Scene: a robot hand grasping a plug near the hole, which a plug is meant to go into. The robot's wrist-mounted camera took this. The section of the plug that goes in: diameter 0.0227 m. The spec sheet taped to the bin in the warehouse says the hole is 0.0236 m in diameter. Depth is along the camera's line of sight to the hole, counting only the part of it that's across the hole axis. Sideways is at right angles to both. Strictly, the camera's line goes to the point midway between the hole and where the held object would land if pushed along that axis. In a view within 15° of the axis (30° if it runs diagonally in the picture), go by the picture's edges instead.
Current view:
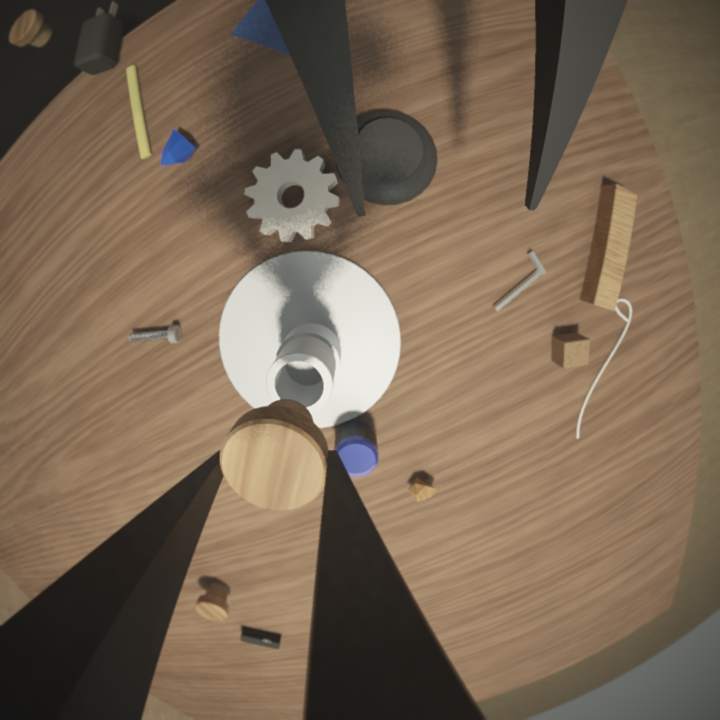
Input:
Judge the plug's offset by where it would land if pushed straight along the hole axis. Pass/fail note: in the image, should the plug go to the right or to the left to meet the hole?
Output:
To the left
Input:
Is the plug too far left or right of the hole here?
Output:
right
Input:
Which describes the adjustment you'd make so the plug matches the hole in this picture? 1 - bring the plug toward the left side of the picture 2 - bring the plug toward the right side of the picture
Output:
1
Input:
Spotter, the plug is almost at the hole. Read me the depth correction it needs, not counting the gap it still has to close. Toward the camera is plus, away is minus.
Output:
-3 mm
